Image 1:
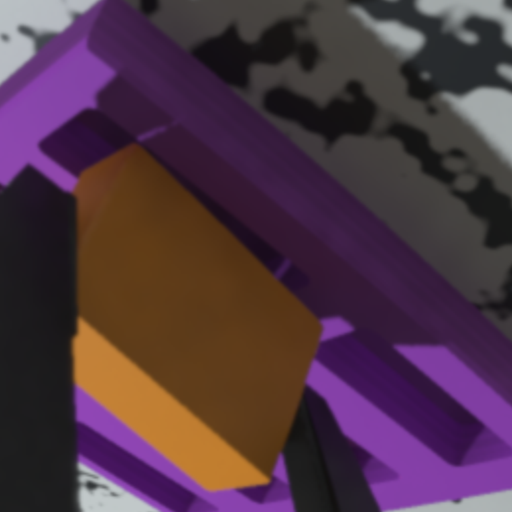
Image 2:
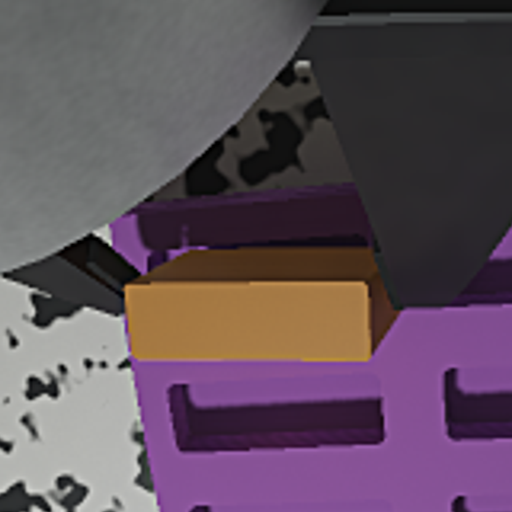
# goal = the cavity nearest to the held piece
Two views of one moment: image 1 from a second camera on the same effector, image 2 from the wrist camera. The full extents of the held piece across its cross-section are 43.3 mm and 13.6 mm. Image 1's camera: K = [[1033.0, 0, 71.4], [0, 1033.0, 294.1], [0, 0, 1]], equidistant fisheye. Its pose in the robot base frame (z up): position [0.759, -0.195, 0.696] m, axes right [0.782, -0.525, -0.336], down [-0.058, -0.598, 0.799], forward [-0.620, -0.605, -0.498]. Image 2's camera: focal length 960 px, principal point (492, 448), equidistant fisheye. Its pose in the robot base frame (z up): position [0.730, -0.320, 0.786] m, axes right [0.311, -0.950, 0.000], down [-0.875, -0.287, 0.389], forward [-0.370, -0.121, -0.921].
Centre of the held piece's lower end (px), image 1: (206, 252)
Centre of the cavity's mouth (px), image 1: (177, 214)
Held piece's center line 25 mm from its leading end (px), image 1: (148, 383)
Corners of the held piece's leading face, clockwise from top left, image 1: (79, 173), (136, 141), (327, 328), (265, 346)
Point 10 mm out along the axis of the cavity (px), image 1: (158, 267)
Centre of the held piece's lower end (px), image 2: (290, 282)
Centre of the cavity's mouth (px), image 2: (257, 280)
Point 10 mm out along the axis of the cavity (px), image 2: (244, 292)
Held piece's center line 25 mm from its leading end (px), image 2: (249, 315)
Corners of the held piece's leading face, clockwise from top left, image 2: (185, 249), (399, 247), (401, 316), (190, 316)
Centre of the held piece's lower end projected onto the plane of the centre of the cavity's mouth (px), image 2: (292, 279)
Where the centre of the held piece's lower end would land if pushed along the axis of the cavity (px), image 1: (210, 242)
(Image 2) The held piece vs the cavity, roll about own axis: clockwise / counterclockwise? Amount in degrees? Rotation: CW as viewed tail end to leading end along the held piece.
Clockwise, 3 deg
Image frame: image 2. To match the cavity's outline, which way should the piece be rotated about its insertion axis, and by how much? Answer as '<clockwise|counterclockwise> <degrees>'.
counterclockwise 3
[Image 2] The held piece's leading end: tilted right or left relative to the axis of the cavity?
Right
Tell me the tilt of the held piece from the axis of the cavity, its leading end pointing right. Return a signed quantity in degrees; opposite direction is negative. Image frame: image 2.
5
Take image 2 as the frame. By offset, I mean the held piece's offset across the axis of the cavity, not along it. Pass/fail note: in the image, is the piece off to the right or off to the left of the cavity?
Off to the right
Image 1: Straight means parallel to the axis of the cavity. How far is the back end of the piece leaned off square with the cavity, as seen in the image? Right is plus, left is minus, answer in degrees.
-4°
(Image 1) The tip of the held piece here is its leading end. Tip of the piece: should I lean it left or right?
Left.
